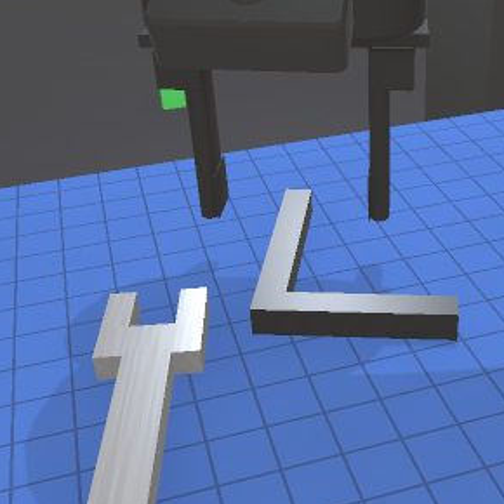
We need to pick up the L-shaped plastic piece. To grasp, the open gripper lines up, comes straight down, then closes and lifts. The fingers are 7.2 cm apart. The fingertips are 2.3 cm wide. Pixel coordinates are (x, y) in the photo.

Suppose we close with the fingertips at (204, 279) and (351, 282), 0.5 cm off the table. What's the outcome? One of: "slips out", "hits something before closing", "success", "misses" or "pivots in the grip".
success
